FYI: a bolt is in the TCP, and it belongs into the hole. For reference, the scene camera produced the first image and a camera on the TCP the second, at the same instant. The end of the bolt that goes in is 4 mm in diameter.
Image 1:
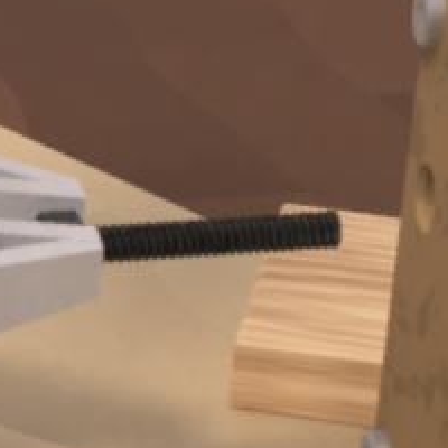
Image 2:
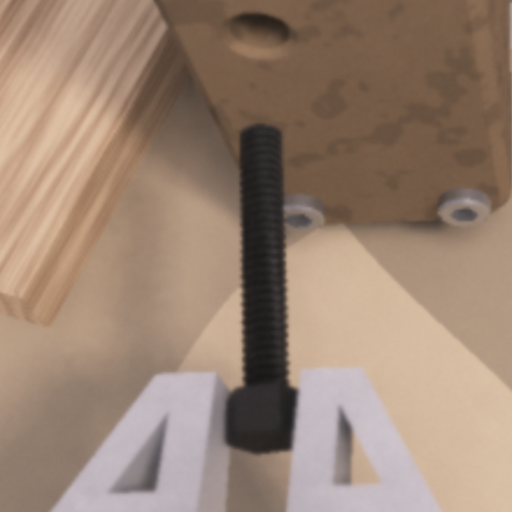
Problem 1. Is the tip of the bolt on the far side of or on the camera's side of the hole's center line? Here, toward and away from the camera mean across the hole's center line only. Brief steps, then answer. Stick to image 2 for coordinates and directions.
Image 2: leading end at (261, 134), hole at (259, 36)
Image 1: leading end at (336, 229), hole at (425, 198)
Let g be the gap along the axis, d the offset away from image 2's camera, and s the offset to the right in image 2
s ≈ 1.1 mm
In image 2 it looks 8.8 mm out along the axis: 0.8 g + 0.6 d = 8.8
In image 1 it looks 3.0 mm across the axis (down is positive): 0.76 d + 0.66 s = 3.0
Solving: g = 8.8 mm, d = 3.0 mm
So: Far side

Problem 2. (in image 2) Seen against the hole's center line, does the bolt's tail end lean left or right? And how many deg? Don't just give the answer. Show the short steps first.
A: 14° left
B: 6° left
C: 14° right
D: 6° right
Leading end at (261, 134)
30 mm back along its center line: (267, 438)
If it were straight, that would be at (230, 438)
The difference has a component of 36.5 px right
At about 12.44 px/mm, that's 36.5 / 12.44 = 2.9 mm
Its tail end leans asin(2.9 / 30) = 6° that way, so its leading end points left
So: D
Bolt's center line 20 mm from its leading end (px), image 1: (141, 241)
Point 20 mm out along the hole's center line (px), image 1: (227, 199)
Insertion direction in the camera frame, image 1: [1.00, -0.01, 0.09]
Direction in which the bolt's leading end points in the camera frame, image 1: [0.98, -0.07, 0.17]
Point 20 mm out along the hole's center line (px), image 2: (239, 222)
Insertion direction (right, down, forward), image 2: [-0.03, -0.90, 0.44]
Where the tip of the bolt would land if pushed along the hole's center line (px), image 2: (268, 58)
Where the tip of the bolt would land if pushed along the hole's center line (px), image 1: (421, 228)

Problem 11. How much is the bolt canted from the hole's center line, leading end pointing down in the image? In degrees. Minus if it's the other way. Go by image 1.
-3

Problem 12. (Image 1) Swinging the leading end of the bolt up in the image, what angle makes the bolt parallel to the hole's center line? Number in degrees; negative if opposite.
-3
